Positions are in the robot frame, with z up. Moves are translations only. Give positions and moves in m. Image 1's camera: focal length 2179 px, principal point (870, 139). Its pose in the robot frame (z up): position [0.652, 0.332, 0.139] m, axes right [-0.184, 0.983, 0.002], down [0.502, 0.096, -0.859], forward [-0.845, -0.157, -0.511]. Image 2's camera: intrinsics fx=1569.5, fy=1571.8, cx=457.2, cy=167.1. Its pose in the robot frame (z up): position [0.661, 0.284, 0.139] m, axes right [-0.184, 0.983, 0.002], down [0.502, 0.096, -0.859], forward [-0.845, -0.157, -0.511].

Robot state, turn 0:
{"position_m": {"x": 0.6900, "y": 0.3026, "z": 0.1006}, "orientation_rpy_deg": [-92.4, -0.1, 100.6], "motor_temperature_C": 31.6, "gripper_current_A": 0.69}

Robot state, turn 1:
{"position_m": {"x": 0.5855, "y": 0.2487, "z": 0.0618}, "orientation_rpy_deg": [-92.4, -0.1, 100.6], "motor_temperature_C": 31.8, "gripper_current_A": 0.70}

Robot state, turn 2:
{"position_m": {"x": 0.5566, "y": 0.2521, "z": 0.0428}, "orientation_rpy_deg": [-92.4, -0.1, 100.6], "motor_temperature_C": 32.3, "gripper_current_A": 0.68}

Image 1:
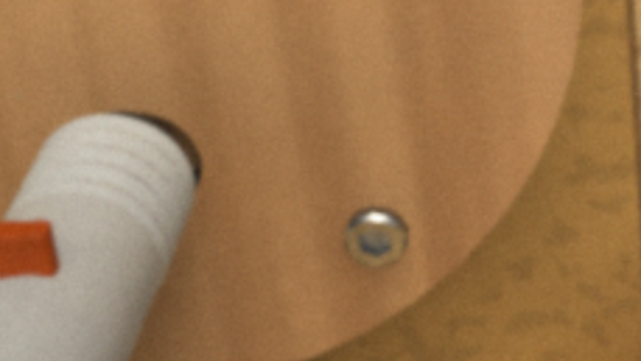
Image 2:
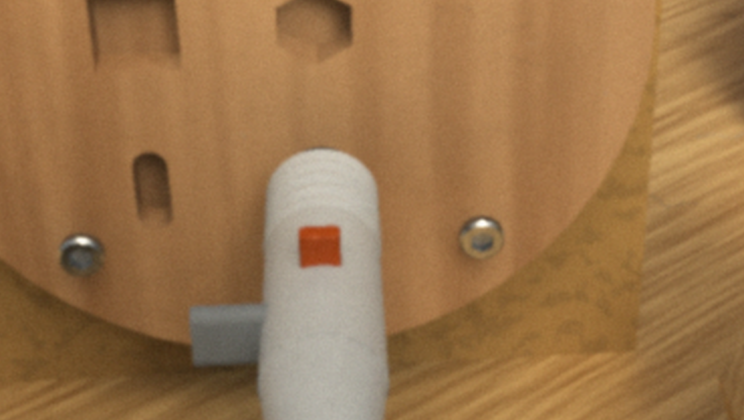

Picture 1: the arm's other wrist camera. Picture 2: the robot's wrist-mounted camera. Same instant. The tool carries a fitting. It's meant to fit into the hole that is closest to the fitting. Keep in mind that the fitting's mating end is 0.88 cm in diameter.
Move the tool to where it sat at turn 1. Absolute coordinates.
{"x": 0.5855, "y": 0.2487, "z": 0.0618}
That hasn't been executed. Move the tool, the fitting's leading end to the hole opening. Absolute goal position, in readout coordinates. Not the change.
{"x": 0.5536, "y": 0.2512, "z": 0.0399}
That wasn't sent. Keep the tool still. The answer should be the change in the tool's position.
{"x": 0.0000, "y": 0.0000, "z": 0.0000}
